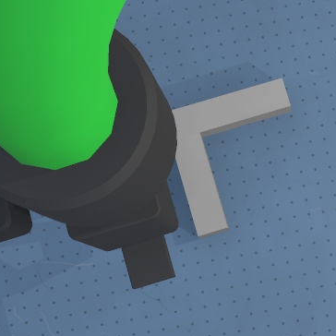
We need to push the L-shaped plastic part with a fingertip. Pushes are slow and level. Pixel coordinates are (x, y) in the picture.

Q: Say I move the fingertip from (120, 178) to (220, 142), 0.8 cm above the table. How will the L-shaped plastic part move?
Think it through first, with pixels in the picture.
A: In the picture, it goes mostly right.
The center of mass is at (215, 144).
The push's line passes through the center of mass.
Pushing right, through the center of mass, slides it with almost no turn.
Answer: It slides along with almost no turn.
